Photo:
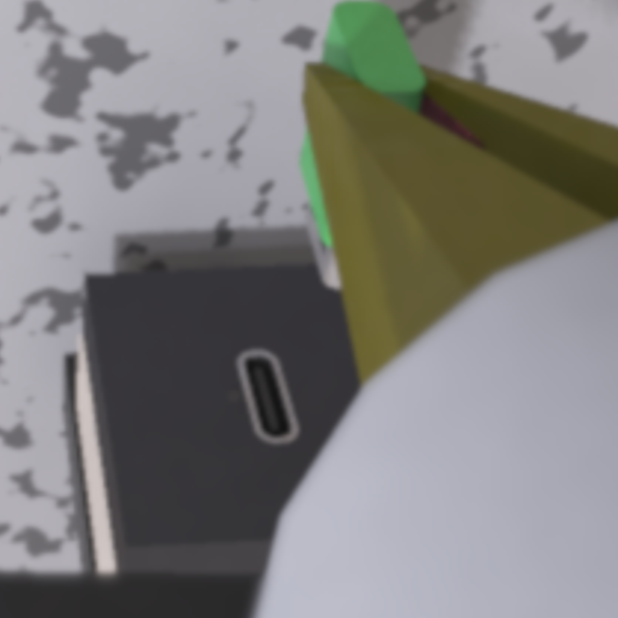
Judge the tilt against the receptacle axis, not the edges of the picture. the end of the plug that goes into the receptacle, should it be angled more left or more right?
right
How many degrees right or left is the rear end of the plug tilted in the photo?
1.7° right.
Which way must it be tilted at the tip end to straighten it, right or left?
right
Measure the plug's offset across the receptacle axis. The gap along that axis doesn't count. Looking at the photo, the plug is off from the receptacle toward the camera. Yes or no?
No
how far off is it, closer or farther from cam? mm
farther, 2 mm
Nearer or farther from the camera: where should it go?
nearer
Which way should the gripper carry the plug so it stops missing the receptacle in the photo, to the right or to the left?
It should carry it to the left.
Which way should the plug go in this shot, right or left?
It should go left.
